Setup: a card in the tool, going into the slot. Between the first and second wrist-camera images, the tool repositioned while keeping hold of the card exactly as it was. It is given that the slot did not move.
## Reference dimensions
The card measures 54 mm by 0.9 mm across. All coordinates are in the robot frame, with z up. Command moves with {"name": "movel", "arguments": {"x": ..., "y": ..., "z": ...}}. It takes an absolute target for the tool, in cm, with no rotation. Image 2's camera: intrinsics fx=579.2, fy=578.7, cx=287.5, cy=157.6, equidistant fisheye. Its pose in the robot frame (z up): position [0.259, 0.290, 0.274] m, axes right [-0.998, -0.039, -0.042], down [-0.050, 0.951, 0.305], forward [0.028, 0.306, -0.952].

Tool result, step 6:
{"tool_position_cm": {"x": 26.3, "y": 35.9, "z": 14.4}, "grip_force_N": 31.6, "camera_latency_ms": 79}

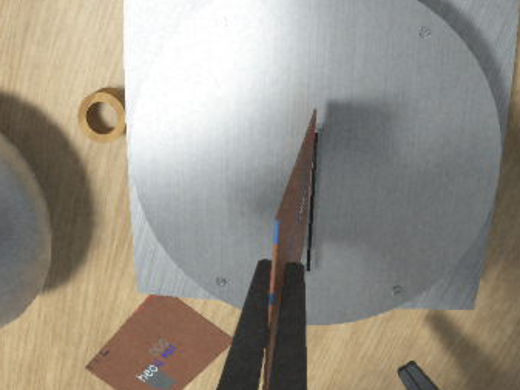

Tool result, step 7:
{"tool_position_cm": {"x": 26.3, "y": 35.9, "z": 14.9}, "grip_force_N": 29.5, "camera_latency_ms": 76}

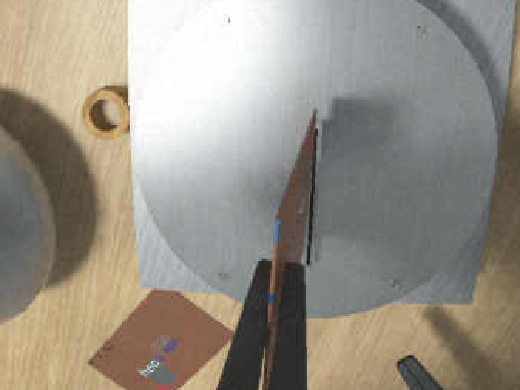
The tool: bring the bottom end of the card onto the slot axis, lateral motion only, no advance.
{"name": "movel", "arguments": {"x": 26.1, "y": 36.9, "z": 14.9}}
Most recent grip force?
29.5 N
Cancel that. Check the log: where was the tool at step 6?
{"x": 26.3, "y": 35.9, "z": 14.4}
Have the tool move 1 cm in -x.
{"name": "movel", "arguments": {"x": 25.3, "y": 35.9, "z": 14.9}}
